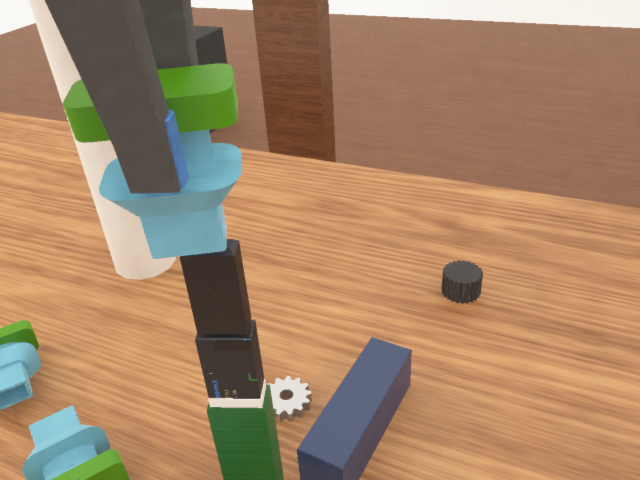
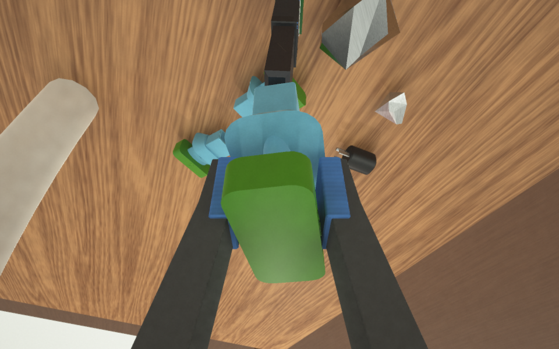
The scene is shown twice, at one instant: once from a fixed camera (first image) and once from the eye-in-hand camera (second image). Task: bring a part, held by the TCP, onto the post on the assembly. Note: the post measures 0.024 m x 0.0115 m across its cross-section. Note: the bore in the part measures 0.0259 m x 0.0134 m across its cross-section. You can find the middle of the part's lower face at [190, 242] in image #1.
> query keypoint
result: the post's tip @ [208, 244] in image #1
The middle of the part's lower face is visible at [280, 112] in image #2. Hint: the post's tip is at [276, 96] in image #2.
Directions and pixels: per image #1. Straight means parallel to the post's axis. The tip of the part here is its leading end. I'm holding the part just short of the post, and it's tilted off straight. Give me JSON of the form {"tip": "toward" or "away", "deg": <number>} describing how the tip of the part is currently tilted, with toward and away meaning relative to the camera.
{"tip": "away", "deg": 4.1}
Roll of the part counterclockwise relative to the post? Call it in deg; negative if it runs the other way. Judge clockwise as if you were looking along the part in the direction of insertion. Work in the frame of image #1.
9.5
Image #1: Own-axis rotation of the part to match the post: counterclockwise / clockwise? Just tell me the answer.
Clockwise
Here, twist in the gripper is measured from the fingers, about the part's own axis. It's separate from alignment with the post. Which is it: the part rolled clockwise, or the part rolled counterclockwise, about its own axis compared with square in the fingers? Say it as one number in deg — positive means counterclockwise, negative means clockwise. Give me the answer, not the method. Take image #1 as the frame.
9.5
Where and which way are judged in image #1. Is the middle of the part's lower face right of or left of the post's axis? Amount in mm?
Left, 7.4 mm
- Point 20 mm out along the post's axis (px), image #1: [200, 204]
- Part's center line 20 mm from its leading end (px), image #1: [180, 203]
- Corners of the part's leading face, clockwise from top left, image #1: [156, 233], [226, 225], [226, 251], [151, 260]
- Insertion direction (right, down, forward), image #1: [0.06, 0.82, 0.56]
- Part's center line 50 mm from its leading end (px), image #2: [280, 194]
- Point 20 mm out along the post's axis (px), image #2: [273, 123]
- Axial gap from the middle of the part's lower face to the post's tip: 2.3 mm
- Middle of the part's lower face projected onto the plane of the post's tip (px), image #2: [280, 109]
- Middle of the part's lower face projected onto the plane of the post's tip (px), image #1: [191, 246]
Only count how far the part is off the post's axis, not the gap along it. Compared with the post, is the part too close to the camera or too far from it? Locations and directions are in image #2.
Too far
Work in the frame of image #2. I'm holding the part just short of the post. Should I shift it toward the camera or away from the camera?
I should shift it toward the camera.
